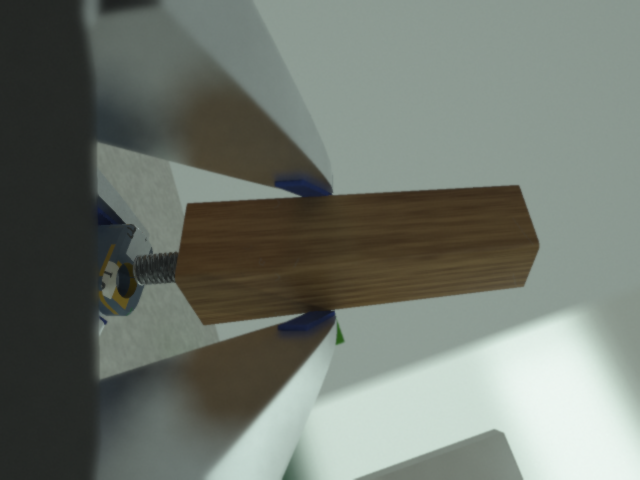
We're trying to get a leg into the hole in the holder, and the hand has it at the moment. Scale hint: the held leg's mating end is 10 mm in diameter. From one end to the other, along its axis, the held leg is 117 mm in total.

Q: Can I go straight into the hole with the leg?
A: No. Tilt the leg's back end 4 degrees toward the bottom of the picture and 9 degrees nearer to the camera, pivoting on its tip. Move the leg 3 mm toward the bottom of the picture and 1 mm nearer to the camera. Then push it straight in.
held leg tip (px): x=139, y=270
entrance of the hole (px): x=127, y=280
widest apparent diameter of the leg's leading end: 30 px
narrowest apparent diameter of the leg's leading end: 13 px
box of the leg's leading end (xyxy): [132, 255, 145, 285]
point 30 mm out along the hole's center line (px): x=215, y=279
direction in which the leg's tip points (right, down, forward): [-0.99, 0.09, 0.08]
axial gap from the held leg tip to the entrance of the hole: 3 mm
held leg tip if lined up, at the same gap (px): x=136, y=280
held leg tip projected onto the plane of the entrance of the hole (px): x=129, y=270
